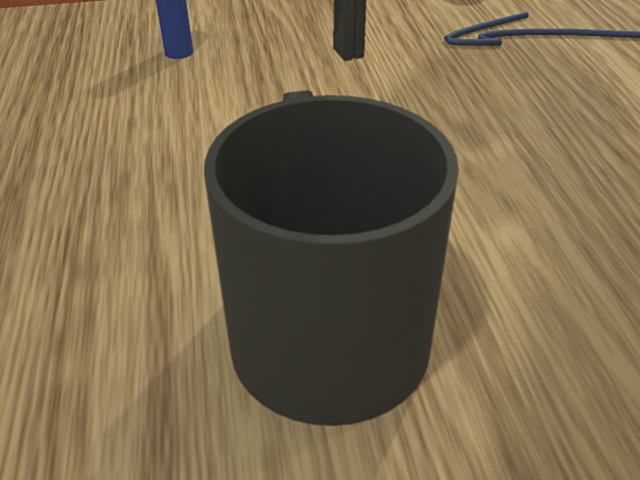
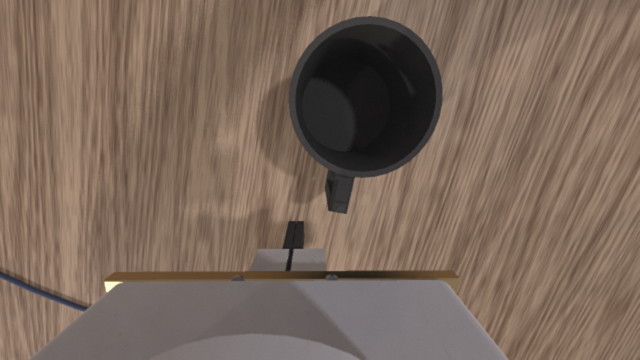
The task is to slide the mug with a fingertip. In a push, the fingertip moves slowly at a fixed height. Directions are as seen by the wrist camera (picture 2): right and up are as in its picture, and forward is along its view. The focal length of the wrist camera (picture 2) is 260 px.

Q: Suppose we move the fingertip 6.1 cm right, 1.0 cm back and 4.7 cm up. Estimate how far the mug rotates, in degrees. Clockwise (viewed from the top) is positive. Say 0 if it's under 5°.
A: -24

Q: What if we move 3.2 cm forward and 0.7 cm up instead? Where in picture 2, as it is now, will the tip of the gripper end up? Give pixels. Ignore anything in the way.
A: [300, 212]

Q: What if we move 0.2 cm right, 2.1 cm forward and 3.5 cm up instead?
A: [302, 172]
